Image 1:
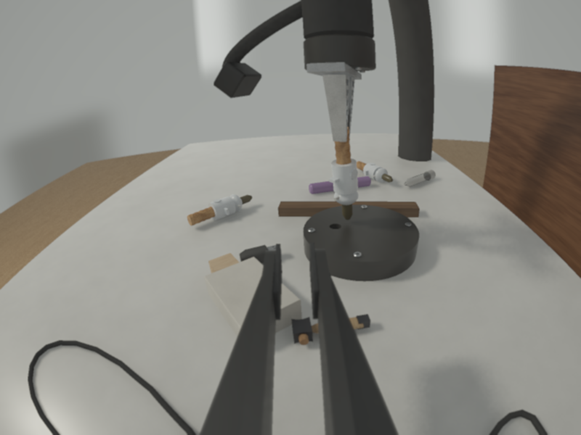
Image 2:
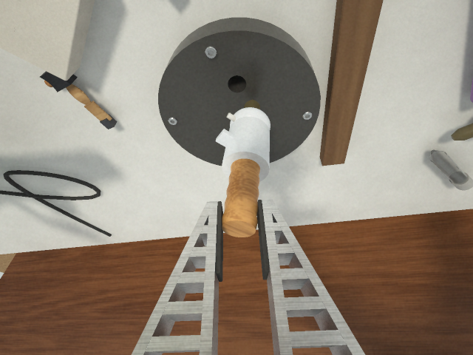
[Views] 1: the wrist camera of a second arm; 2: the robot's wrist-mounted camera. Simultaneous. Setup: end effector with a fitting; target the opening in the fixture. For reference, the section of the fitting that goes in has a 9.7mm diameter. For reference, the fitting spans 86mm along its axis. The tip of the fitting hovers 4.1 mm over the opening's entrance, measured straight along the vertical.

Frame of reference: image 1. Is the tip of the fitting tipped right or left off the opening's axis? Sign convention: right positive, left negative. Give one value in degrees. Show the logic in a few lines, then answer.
Tip at (347, 218)
50 mm back along its center line: (344, 168)
If it were straight, that would be at (348, 167)
The difference has a component of 4.2 px left
At about 1.16 px/mm, that's 4.2 / 1.16 = 3.6 mm
Its rear end leans asin(3.6 / 50) = 4° that way, so its tip points right
Answer: 4
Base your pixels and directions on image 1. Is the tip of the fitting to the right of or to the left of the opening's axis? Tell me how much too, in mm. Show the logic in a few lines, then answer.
Tip at (347, 218), opening at (335, 226)
Gap along the axis ≈ 4.1 mm
Pushed straight in, it lands at (347, 222)
Its miss has a component of 12.3 px right
Scale that way ≈ 1.08 px/mm
Offset = 12.3 / 1.08 = 11.4 mm
Answer: 11.4 mm right
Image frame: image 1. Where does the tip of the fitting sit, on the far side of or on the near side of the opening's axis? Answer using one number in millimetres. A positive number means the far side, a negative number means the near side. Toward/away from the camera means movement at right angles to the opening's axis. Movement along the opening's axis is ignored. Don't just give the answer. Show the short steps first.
Image 1: tip at (347, 218), opening at (335, 226)
Image 2: tip at (252, 103), opening at (237, 84)
Let g be the gap along the axis, d the offset away from image 1's camera, and s the offset to the right in image 1
s ≈ 11.5 mm
In image 1 it looks 7.1 mm out along the axis: 0.88 g + 0.47 d - 0.01 s = 7.1
In image 2 it looks 10.0 mm across the axis (right is positive): 0.98 d + 0.22 s = 10.0
Solving: g = 4.1 mm, d = 7.6 mm
Answer: 7.6
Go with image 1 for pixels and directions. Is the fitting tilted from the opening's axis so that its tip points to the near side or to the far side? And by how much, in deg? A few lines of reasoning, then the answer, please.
If it were straight, the fitting would be seen about 63° from end-on
It's seen about 59° from end-on
Its rear end leans 63 - 59 = 4° to the near side, so its tip points to the far side
Answer: 4° to the far side
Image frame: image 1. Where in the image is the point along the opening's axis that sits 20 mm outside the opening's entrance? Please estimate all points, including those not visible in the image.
(335, 206)
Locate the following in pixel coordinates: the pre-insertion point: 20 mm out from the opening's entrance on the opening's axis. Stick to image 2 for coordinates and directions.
(236, 104)
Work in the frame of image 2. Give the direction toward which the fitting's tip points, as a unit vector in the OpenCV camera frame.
[0.10, -0.73, 0.67]
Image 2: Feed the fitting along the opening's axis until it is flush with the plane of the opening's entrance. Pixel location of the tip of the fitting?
(252, 99)
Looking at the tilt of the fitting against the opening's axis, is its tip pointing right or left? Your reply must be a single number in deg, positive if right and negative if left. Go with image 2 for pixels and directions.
5
